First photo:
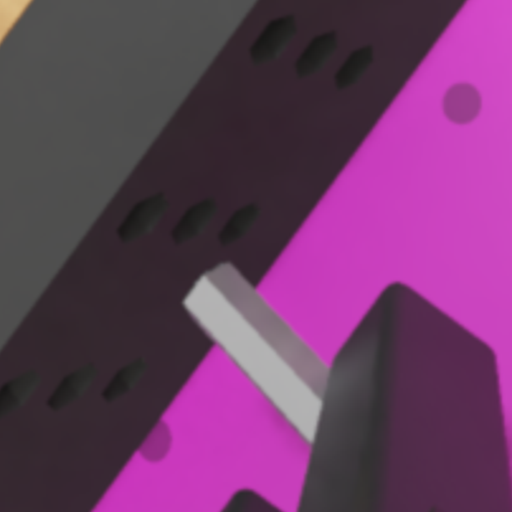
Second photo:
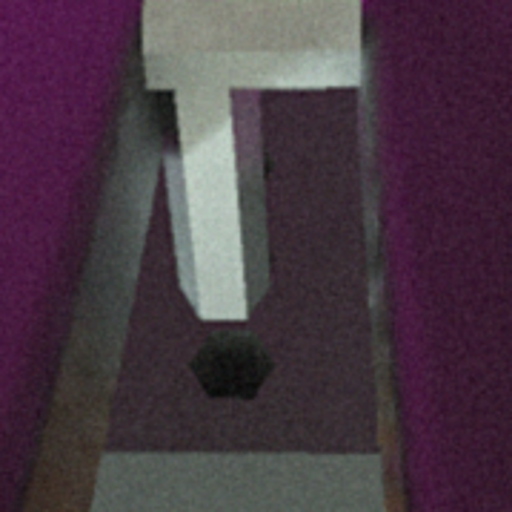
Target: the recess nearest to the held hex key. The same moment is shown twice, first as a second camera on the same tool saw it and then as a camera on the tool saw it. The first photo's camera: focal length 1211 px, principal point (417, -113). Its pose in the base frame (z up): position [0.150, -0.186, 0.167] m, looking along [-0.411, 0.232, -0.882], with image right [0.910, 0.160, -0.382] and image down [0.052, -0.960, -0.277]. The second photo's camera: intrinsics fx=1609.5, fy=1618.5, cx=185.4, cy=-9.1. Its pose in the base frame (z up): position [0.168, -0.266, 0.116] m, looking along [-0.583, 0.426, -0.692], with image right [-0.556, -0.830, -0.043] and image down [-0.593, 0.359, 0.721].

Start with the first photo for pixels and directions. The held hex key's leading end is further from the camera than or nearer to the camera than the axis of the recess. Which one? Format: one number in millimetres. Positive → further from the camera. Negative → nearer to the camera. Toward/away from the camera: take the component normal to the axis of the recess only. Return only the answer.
0.0
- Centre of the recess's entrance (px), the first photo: (143, 217)
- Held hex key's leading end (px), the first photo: (206, 286)
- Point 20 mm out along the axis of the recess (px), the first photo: (251, 334)
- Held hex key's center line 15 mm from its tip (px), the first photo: (293, 379)
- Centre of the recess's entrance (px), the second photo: (232, 364)
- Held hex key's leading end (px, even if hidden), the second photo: (225, 288)
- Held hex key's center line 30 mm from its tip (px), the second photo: (203, 48)
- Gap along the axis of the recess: 12.0 mm
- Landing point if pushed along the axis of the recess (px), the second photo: (232, 364)
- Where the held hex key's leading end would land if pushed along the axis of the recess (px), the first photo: (143, 217)
